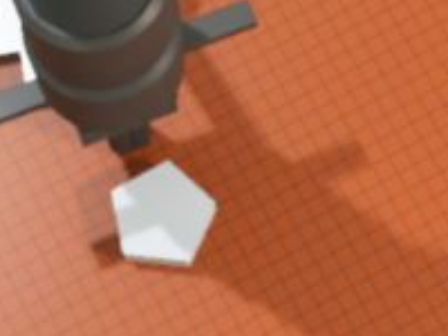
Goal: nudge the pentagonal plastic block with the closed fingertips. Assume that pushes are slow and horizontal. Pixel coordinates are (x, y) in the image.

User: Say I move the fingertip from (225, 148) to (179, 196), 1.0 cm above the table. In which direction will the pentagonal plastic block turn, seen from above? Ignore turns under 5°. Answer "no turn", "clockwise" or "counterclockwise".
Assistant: no turn
